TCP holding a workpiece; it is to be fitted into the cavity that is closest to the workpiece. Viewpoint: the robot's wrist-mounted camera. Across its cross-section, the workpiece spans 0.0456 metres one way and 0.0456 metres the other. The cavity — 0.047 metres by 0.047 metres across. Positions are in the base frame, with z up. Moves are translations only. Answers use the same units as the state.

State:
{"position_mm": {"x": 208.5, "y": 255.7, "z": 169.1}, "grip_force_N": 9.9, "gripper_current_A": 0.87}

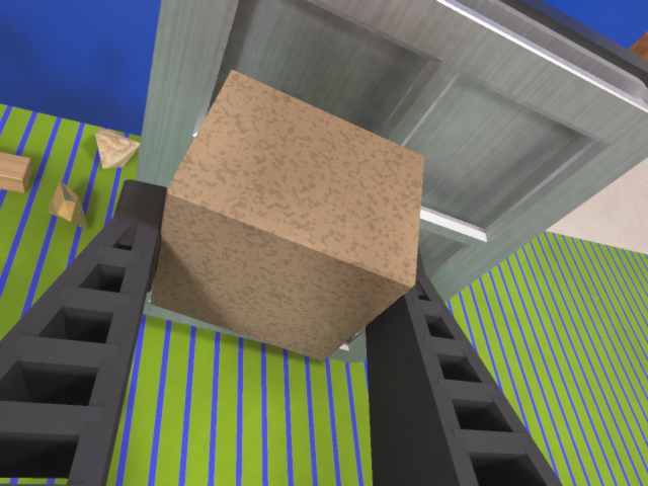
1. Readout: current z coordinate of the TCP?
169.1
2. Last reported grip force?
9.9 N
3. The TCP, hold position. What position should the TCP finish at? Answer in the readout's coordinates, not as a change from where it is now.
{"x": 208.5, "y": 255.7, "z": 169.1}
